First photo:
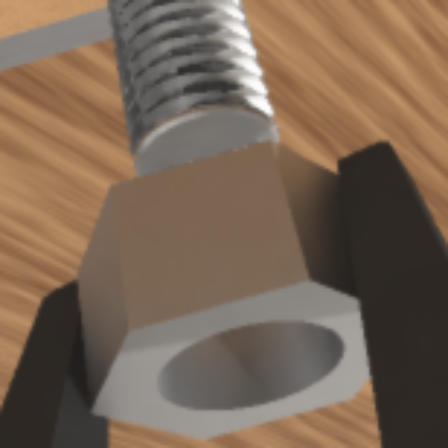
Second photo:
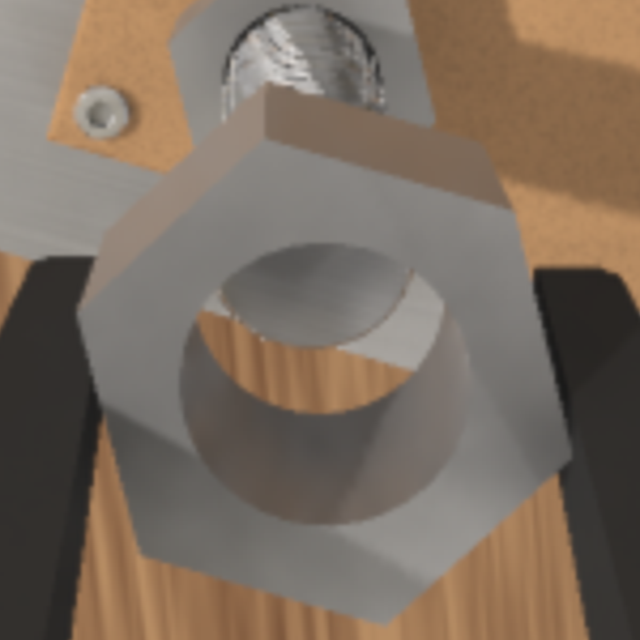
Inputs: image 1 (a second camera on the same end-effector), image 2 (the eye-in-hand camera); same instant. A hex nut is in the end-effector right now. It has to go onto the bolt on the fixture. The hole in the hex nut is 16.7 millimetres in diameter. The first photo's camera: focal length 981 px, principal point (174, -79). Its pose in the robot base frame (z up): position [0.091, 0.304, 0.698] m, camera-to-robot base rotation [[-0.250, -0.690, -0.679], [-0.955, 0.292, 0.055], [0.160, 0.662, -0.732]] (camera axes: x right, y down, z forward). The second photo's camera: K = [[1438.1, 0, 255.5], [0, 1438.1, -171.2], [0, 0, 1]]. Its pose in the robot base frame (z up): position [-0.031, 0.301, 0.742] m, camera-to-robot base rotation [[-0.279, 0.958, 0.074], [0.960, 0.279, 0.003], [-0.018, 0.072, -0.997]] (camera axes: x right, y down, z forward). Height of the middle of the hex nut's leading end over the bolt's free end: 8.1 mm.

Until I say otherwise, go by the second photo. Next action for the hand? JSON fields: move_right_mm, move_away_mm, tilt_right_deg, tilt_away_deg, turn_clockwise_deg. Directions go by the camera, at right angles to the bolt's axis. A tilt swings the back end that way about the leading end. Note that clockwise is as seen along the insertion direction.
{"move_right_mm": -0.4, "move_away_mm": 0.0, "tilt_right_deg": 0, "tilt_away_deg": 0, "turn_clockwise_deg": 0}
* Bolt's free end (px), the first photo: (208, 158)
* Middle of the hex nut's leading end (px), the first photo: (220, 229)
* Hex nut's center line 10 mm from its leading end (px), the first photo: (242, 328)
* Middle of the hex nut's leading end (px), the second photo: (319, 291)
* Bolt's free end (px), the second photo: (311, 249)
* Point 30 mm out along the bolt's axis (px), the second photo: (323, 460)
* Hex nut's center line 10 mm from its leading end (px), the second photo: (323, 357)
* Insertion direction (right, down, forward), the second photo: [0.02, -0.07, 1.00]
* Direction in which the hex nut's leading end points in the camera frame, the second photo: [0.02, -0.07, 1.00]
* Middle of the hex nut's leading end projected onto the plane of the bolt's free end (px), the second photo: (316, 248)
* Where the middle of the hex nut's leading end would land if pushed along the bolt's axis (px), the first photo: (205, 159)
